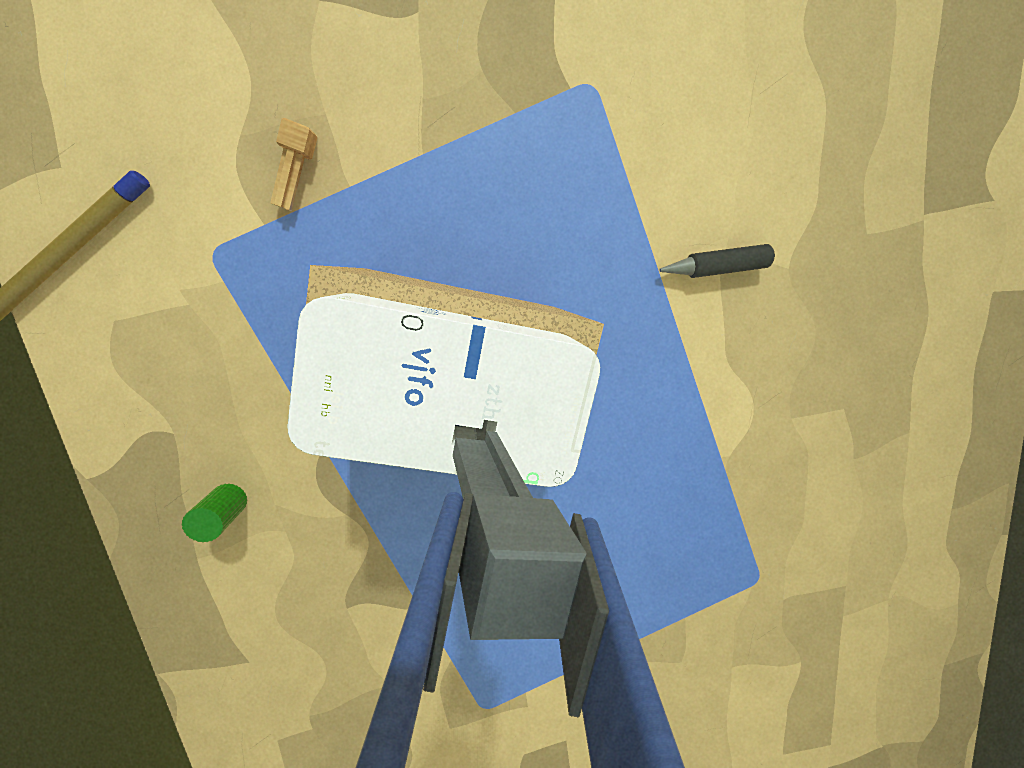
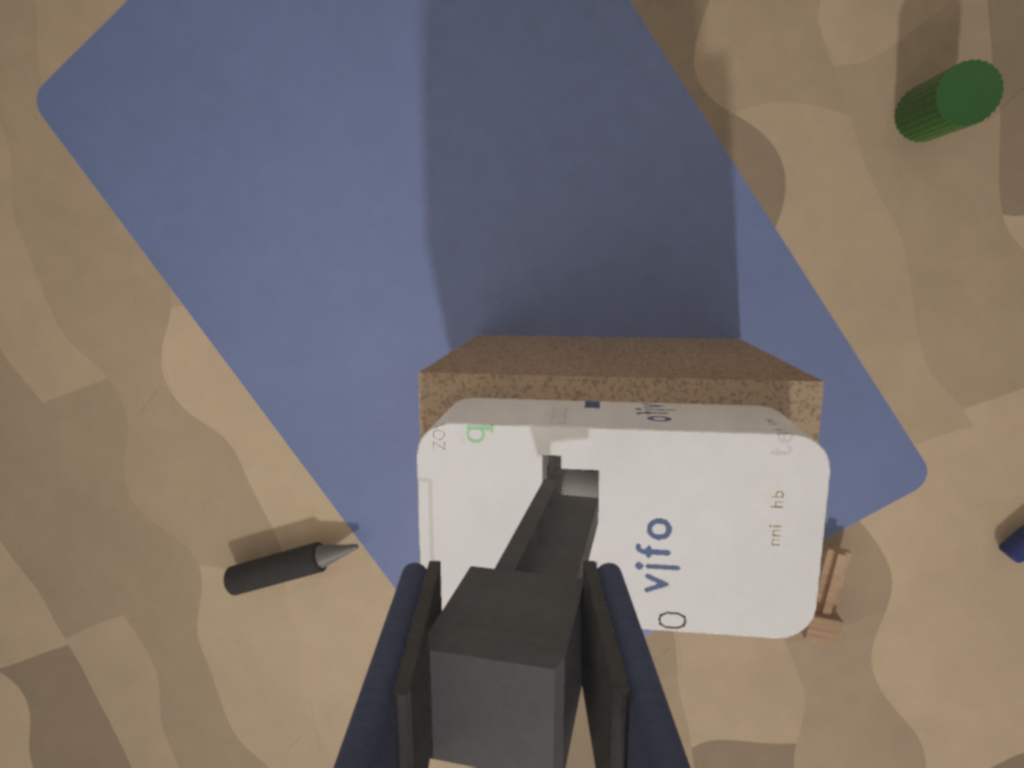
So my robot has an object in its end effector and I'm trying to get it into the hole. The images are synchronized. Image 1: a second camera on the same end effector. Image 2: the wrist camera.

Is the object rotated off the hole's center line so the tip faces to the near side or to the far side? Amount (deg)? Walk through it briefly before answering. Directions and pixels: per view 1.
If it were straight, the object would be seen about 22° from end-on
It's seen about 24° from end-on
Its back end leans 24 - 22 = 2° to the far side, so its tip points to the near side
=> near side, 2°
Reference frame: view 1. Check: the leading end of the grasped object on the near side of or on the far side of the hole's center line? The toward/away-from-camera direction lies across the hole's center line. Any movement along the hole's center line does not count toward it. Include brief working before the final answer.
View 1: tip at (473, 447), hole at (473, 437)
View 2: tip at (571, 506), hole at (570, 483)
Let g be the gap along the axis, d the offset away from view 1's camera, and s the offset to the right in view 1
s ≈ -0.3 mm
In view 1 it looks 3.1 mm out along the axis: 0.35 g + 0.93 d = 3.1
In view 2 it looks 5.3 mm out along the axis: 0.34 g - 0.89 d + 0.31 s = 5.3
Solving: g = 12.4 mm, d = -1.3 mm
=> near side
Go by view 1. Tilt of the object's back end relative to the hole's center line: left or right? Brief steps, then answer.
Tip at (473, 447)
50 mm back along its center line: (507, 539)
If it were straight, that would be at (481, 539)
The difference has a component of 26.8 px right
At about 4.81 px/mm, that's 26.8 / 4.81 = 5.6 mm
Its back end leans asin(5.6 / 50) = 6° that way, so its tip points left
=> right
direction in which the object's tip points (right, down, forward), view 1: [-0.23, -0.24, 0.94]
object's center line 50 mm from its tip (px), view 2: (523, 633)
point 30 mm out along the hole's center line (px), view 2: (565, 535)
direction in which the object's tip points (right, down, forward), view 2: [0.24, -0.19, 0.95]
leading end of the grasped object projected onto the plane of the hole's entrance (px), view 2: (572, 487)
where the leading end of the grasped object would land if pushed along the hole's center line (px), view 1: (472, 434)
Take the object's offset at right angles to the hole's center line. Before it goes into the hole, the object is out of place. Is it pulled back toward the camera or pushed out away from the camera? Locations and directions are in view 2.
Pushed out
